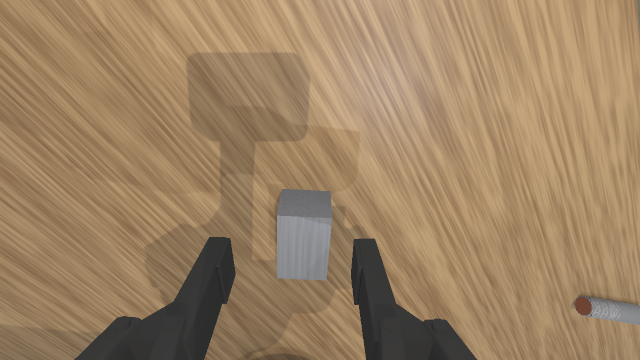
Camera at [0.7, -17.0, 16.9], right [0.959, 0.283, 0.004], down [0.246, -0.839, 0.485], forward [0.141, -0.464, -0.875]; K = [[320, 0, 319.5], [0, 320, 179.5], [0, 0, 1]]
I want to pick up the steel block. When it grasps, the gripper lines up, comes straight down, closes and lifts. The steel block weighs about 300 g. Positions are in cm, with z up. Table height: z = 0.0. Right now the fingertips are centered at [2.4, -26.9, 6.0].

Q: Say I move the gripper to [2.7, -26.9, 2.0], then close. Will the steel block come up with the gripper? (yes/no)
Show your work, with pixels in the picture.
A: Open fingertips: [255, 208] and [350, 209]
Their height above the table: 2.0 cm
Way in: clear.
The fingers overlap it by 0.8 cm from their tips.
Width at the pads: 2.9 cm
Once gripped, the pads press on it head-on.
Weight: about 300 g
Center of mass: [304, 234], 1.9 cm horizontally from the middle of where it's gripped
The pads can hold that.
Answer: yes
